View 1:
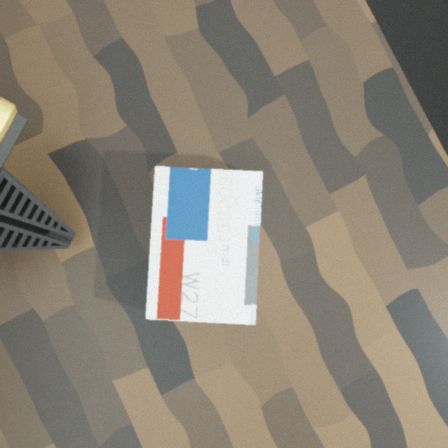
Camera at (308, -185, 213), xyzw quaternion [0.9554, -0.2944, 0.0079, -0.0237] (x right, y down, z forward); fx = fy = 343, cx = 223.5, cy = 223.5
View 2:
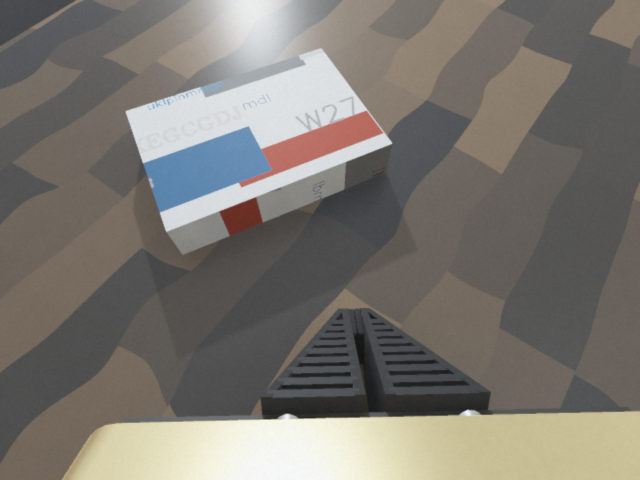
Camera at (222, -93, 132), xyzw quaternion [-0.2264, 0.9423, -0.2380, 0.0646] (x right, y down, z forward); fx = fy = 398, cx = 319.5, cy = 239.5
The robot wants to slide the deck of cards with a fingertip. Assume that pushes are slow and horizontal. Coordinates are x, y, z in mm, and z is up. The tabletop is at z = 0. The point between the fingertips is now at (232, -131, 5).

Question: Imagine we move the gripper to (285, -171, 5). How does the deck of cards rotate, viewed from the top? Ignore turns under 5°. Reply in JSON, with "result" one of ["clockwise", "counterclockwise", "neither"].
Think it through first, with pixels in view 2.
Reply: The push goes from (353, 322) to (274, 177).
In view 2, it goes mostly up.
The center of mass is at (258, 142). Projected to the push's height, it's at (259, 149).
The push's line passes through the center of mass.
Pushing up, through the center of mass, slides it with almost no turn.
Answer: {"result": "neither"}

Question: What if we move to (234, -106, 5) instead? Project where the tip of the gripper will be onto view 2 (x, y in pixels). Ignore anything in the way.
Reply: (311, 391)

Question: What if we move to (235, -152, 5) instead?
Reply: (369, 266)
